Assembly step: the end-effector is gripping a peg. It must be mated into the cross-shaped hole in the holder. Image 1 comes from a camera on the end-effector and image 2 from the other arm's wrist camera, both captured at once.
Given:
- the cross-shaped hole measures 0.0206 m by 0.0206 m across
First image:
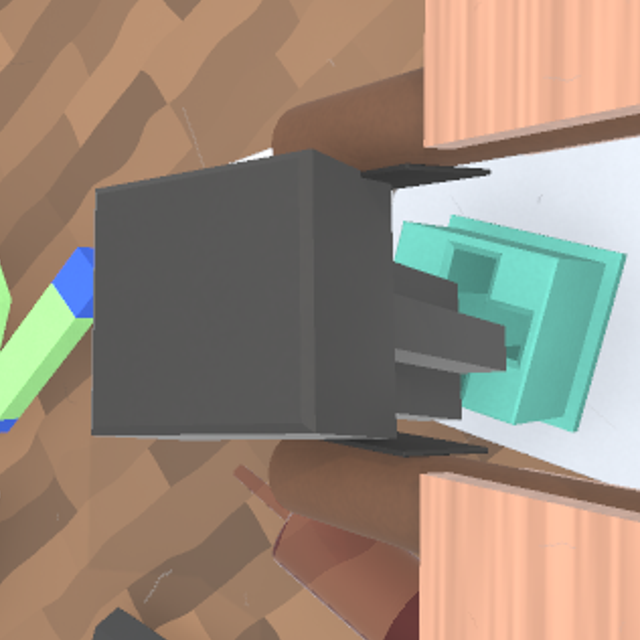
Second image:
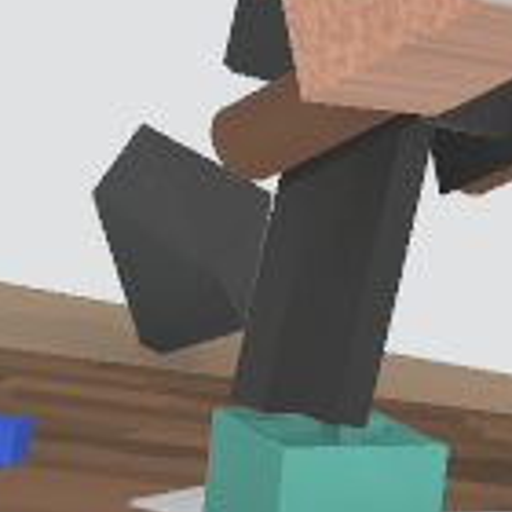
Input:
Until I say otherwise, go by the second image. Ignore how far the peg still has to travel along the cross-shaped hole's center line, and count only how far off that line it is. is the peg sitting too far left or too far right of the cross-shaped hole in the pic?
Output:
too far left

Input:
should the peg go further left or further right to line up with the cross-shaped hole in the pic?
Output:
further right

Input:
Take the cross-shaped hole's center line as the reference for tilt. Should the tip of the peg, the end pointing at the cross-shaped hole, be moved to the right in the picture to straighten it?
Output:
Yes

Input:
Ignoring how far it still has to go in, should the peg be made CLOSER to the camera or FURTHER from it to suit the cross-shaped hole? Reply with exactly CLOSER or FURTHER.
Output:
FURTHER

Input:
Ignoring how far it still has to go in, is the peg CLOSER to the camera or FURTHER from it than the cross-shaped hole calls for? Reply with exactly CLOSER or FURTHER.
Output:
CLOSER

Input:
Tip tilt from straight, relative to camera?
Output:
2.3° toward the camera.

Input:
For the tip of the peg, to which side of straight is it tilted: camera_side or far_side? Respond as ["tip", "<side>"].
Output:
["tip", "camera_side"]

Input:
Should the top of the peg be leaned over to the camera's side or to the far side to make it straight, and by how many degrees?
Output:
To the camera's side, 2.3 degrees.
